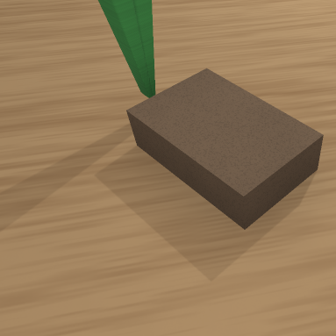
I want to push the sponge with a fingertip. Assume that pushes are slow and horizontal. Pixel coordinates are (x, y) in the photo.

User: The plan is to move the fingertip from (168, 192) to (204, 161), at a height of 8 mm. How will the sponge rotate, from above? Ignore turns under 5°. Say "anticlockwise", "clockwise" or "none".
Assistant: none
